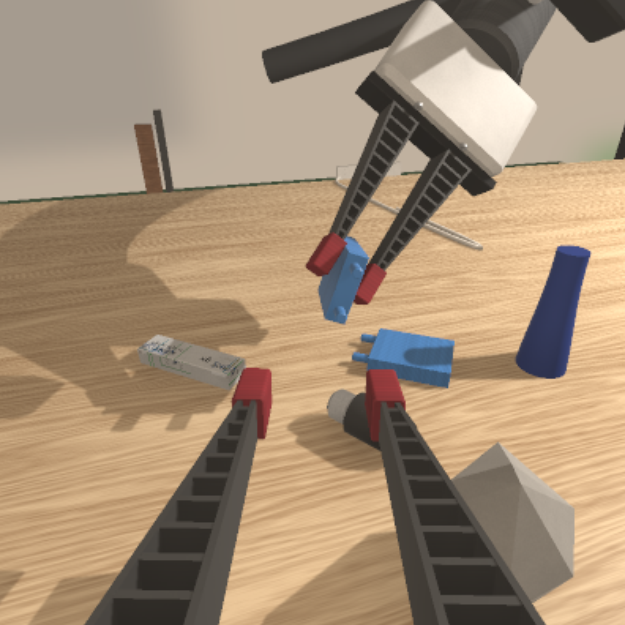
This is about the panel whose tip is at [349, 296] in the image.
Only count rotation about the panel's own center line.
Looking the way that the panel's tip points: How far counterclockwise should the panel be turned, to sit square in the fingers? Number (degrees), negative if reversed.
19
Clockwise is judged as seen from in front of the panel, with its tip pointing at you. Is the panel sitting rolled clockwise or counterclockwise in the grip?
Counterclockwise
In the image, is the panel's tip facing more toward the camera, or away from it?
Toward
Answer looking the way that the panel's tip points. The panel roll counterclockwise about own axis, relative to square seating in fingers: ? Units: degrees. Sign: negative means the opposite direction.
-19
